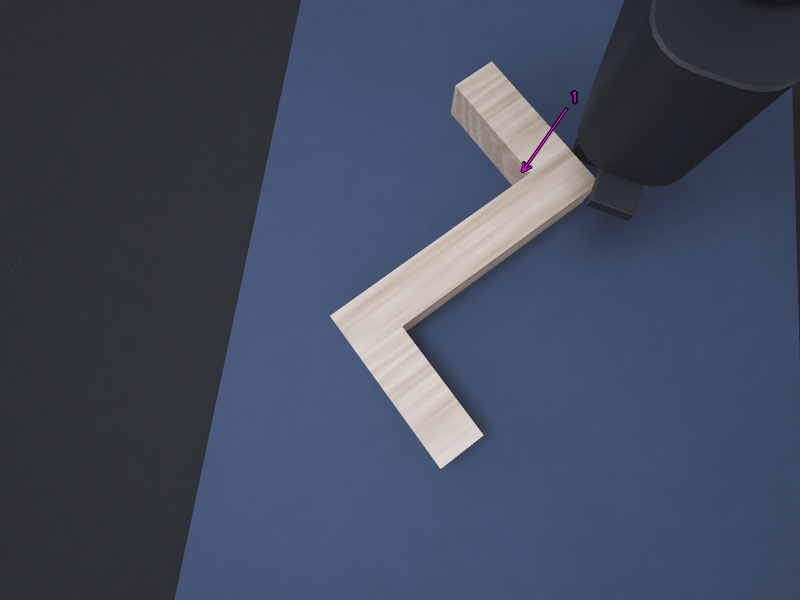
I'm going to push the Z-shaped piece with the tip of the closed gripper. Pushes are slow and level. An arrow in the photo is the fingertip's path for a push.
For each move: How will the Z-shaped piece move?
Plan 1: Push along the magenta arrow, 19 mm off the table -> It slides along with almost no turn.
